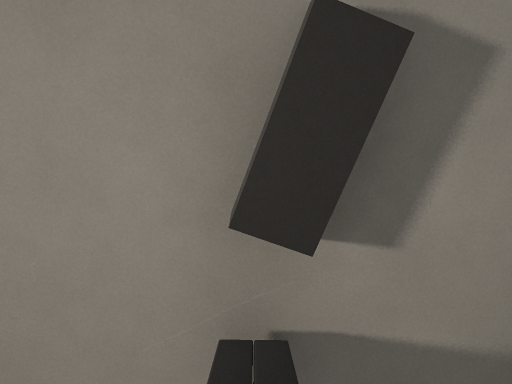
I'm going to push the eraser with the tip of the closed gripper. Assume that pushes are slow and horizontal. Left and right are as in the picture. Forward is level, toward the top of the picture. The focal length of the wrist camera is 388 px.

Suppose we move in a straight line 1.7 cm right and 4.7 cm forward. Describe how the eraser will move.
It slides, and turns counterclockwise by about 15° (seen from above).
